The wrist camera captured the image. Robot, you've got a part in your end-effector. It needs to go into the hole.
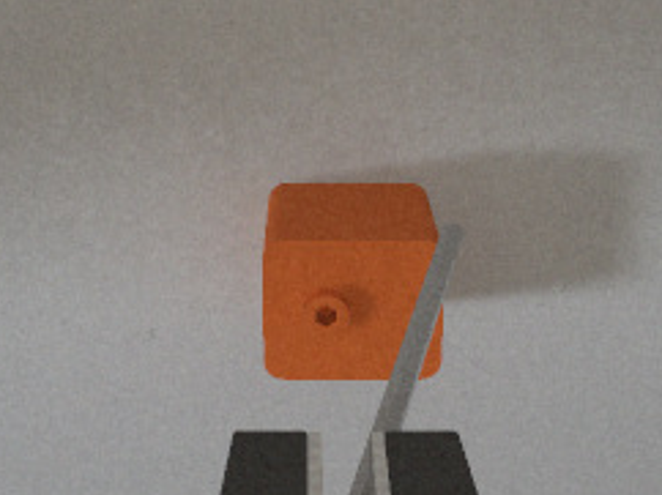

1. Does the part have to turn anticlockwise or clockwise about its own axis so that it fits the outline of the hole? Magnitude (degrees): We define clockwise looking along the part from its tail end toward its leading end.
Can't tell exactly from this view: probably between 28° clockwise and 5° anticlockwise. I'd look again from closer, or from another side.

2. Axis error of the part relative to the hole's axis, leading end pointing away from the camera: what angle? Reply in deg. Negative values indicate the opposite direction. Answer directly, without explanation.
-10

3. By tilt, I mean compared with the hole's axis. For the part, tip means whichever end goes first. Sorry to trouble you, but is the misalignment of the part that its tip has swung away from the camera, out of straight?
No

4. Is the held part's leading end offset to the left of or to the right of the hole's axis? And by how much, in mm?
right, 24.0 mm

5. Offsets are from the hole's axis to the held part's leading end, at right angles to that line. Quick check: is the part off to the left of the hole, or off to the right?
It's off to the right.

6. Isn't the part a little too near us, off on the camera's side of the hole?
Yes

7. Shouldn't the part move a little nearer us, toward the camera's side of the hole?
No

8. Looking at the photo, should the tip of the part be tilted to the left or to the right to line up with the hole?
To the left.

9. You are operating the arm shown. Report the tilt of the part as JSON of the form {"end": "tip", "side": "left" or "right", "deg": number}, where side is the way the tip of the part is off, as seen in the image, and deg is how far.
{"end": "tip", "side": "right", "deg": 19}
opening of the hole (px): (326, 317)
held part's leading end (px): (453, 231)
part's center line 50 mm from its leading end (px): (379, 452)
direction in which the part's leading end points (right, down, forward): [0.30, -0.44, 0.85]
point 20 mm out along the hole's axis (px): (328, 372)
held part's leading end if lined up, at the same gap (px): (327, 356)
